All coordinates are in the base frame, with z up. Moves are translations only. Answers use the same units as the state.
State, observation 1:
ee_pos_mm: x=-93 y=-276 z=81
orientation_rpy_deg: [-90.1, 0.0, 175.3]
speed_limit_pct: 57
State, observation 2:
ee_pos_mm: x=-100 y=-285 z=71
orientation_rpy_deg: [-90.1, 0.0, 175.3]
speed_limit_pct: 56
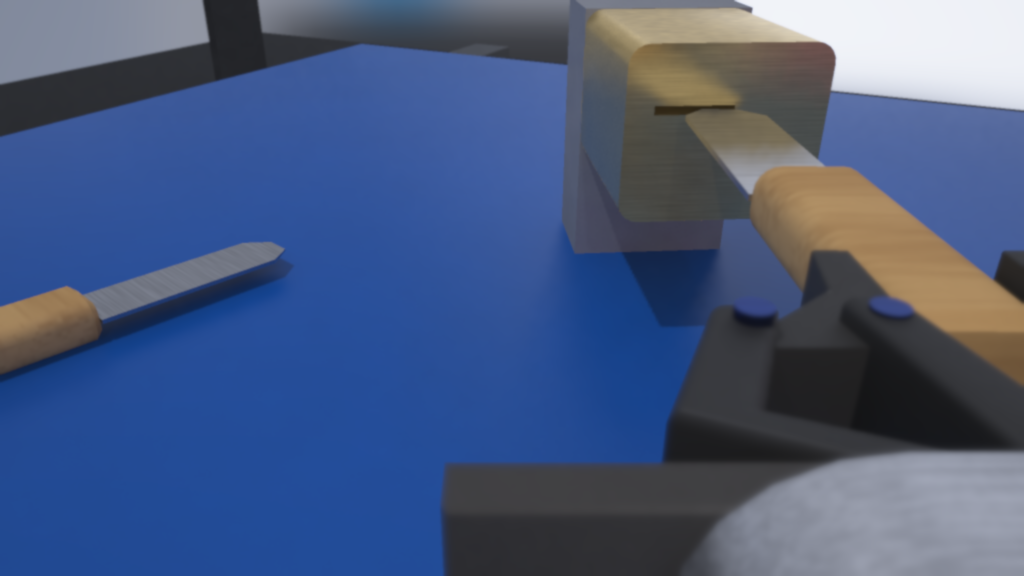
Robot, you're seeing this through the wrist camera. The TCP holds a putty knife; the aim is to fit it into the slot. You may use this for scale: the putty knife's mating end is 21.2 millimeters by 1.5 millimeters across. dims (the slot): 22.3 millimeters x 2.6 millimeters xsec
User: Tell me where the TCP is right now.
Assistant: x=-100 y=-285 z=71
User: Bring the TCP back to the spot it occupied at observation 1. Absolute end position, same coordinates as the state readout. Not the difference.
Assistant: x=-93 y=-276 z=81
